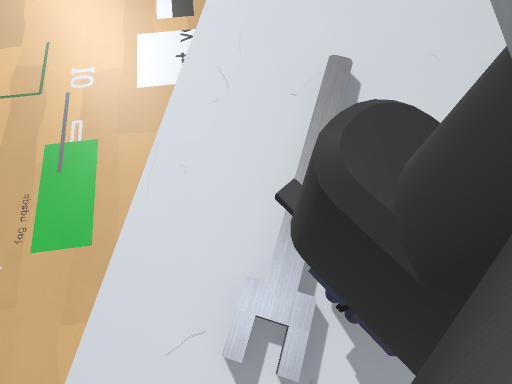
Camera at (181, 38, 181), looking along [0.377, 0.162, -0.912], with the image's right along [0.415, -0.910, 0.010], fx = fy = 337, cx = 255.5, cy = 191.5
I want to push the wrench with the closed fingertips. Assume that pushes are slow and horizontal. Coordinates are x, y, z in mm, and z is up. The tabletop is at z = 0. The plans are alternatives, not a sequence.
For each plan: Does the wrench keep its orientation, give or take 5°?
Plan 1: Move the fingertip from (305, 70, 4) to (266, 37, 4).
No.
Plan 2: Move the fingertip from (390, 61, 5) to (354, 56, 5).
Yes.
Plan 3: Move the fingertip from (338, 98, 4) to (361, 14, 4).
No.
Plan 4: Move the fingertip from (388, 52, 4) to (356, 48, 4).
Yes.
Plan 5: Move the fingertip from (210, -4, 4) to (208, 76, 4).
No.
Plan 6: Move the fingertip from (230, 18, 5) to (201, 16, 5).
Yes.
